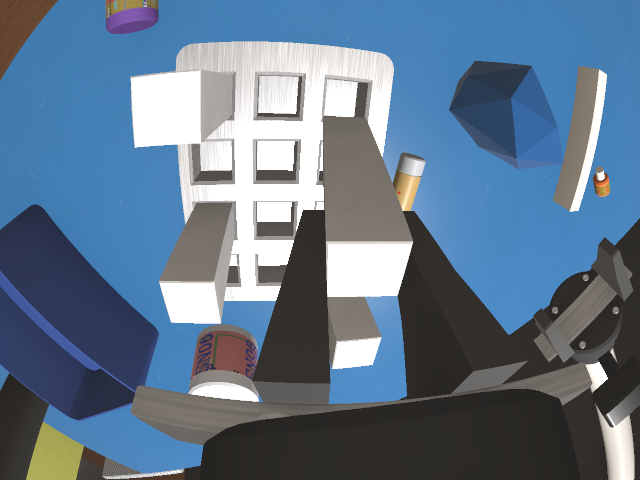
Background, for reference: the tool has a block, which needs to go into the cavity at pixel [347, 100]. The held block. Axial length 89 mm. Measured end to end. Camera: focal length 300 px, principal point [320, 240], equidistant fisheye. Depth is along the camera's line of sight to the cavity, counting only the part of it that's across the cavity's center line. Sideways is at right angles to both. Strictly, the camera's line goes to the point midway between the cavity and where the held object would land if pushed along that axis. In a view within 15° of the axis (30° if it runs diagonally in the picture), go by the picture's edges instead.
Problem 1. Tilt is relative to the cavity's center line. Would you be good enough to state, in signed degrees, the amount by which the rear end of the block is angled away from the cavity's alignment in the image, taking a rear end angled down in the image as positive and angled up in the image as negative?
+14°
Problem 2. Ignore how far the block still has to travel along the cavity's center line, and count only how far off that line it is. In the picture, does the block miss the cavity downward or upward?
It misses downward in the picture.
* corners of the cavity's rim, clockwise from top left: [328, 78], [369, 82], [364, 122], [324, 119]
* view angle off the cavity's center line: 15 deg
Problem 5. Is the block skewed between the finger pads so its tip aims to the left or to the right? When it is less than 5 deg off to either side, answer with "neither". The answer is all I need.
neither
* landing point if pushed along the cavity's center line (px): [340, 133]
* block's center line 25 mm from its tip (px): [347, 157]
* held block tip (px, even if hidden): [343, 135]
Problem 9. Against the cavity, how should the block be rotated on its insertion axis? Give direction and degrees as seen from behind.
Clockwise 6°
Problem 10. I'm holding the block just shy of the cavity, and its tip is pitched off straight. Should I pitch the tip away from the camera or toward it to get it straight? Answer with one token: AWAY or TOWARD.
TOWARD
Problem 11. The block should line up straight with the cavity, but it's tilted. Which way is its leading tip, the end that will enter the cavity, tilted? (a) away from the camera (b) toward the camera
a
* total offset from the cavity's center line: 18 mm
